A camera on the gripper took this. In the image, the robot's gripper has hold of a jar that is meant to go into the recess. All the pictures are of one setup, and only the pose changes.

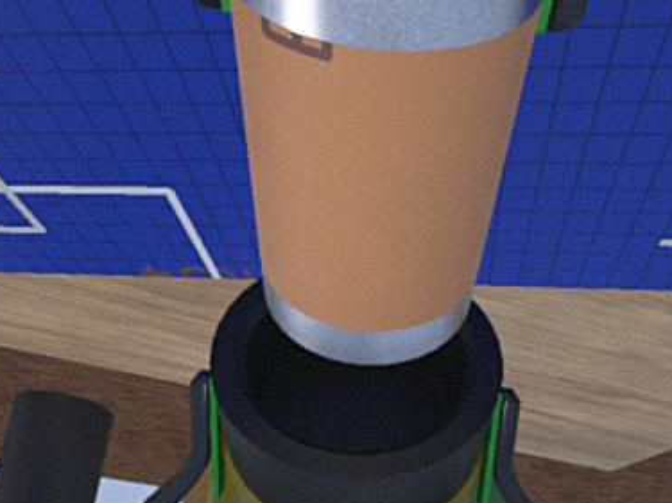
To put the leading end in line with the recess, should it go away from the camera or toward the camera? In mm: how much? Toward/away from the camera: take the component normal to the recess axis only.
3.7 mm toward
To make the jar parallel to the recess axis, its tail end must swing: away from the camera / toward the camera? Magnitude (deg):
0°
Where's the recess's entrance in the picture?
[358, 352]
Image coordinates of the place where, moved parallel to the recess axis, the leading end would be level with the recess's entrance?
[365, 339]
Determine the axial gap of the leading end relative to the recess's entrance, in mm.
14.9

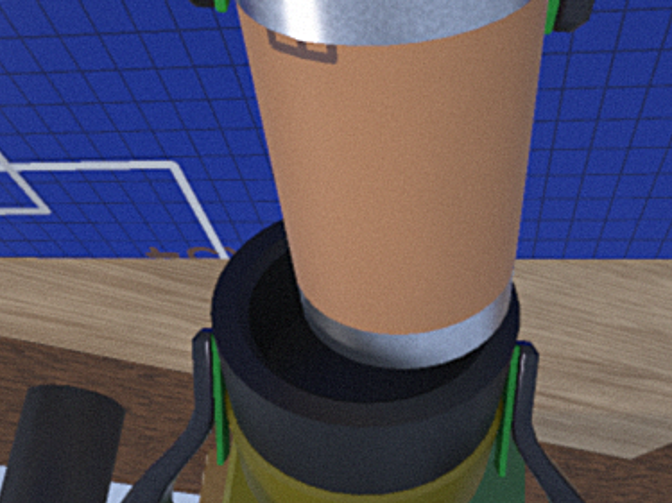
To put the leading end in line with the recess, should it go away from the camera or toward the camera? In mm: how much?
1.6 mm away
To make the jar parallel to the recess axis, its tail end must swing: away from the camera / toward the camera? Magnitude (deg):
1° toward
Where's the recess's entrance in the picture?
[366, 300]
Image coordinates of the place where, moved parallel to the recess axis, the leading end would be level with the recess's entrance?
[404, 307]
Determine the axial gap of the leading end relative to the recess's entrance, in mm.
3.1

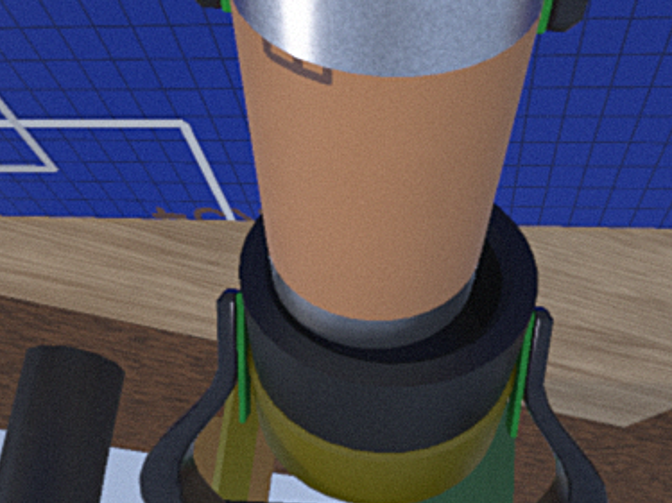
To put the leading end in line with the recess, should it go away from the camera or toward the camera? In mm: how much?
4.0 mm away
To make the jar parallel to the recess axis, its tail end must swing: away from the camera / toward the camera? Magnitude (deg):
4° away
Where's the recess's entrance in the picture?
[389, 264]
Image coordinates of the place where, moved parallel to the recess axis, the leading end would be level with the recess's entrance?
[372, 276]
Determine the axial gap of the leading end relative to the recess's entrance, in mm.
1.5

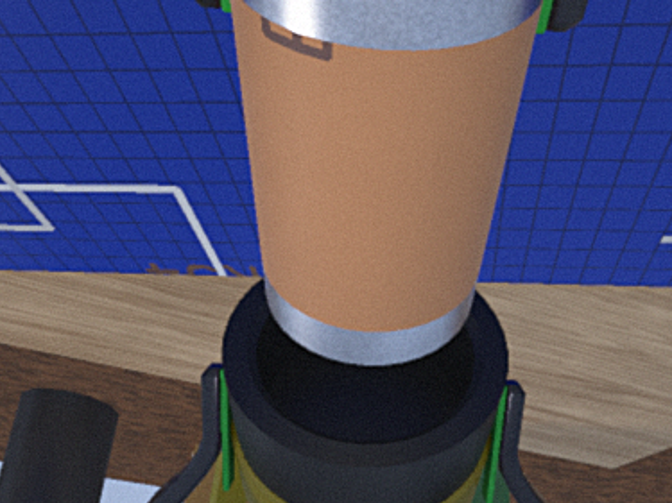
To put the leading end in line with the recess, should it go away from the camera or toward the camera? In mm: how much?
0.0 mm
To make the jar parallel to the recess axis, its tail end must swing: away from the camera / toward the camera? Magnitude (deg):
0°
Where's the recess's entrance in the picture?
[366, 344]
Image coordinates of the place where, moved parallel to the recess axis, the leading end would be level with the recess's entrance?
[366, 344]
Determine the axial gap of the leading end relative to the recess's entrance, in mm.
16.2

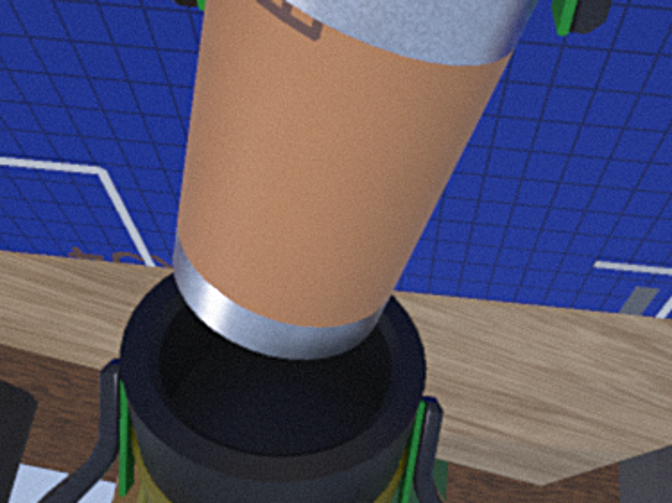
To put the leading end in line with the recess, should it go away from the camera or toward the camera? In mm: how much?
5.6 mm toward
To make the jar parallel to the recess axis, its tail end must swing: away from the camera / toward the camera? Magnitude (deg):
0°
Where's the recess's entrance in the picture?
[278, 350]
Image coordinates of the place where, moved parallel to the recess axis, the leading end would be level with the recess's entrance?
[277, 330]
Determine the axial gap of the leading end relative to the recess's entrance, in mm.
14.1
